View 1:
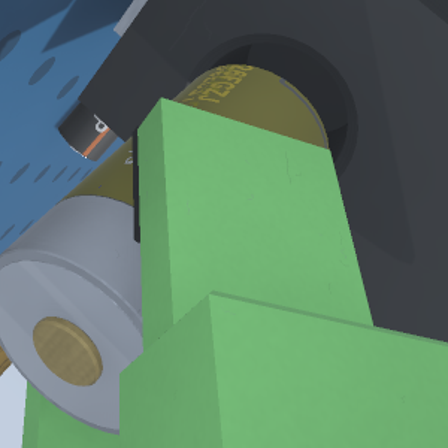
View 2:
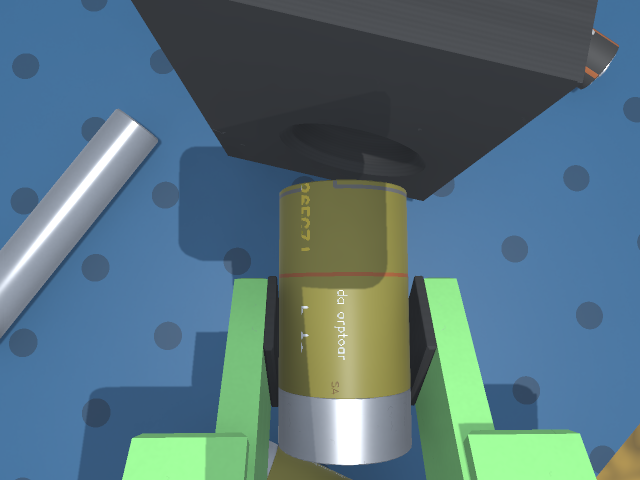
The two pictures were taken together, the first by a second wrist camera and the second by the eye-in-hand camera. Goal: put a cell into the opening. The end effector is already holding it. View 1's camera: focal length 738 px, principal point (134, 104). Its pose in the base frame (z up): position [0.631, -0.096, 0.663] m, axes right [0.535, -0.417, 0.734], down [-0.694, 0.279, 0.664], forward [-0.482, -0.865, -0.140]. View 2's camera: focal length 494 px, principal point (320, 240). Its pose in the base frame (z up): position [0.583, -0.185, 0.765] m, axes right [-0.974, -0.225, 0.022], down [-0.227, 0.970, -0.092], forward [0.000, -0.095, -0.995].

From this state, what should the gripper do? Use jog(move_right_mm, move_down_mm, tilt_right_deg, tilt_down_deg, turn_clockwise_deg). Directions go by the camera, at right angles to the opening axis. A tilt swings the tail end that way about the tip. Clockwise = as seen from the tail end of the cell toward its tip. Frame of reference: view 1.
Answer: jog(0.1, 0.0, 7, -11, 0)

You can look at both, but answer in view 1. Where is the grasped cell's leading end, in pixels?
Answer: (251, 137)

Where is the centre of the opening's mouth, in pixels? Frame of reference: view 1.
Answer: (265, 121)

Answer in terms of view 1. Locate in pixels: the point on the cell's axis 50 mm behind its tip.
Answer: (70, 347)

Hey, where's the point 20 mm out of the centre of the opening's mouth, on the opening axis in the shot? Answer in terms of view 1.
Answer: (229, 162)

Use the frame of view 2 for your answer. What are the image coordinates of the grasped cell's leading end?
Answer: (342, 192)

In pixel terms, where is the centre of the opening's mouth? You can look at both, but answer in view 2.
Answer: (351, 152)

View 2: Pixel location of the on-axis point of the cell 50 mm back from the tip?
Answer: (344, 443)

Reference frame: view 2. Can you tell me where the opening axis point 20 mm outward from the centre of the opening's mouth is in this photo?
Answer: (330, 246)

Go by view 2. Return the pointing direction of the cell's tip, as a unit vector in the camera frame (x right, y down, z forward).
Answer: [0.00, -0.99, 0.10]

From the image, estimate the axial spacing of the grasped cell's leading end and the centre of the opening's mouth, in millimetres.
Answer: 8.6 mm

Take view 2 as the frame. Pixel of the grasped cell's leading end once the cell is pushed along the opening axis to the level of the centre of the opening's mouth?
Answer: (351, 153)

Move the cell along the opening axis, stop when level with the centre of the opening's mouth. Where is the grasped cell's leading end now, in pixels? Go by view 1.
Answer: (265, 121)
